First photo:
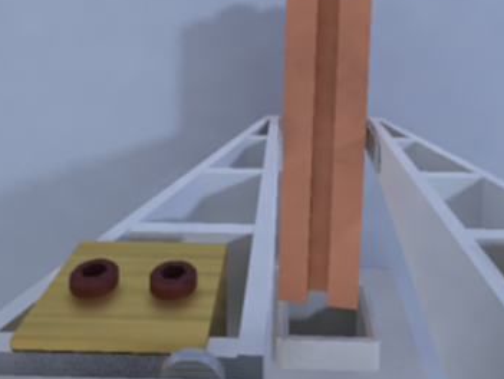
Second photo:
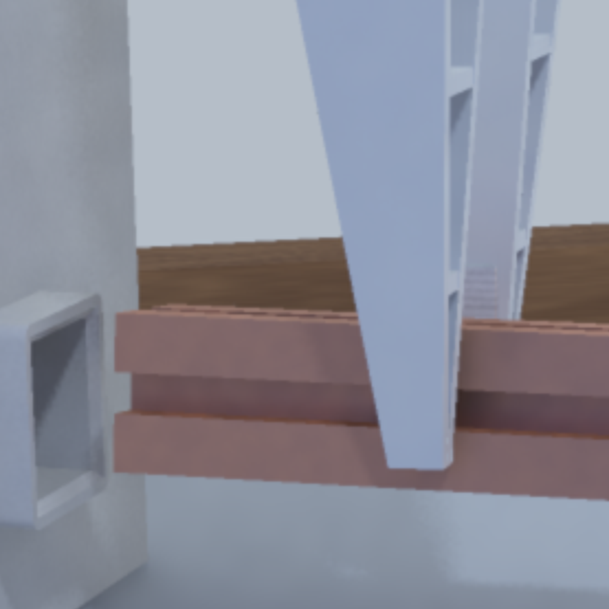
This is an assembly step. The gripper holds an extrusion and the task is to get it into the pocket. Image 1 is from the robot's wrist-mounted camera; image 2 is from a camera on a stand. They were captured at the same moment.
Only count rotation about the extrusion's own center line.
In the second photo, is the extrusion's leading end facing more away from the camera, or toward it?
Away
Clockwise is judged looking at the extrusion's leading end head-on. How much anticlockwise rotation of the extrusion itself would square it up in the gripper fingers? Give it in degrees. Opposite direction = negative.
-6.8
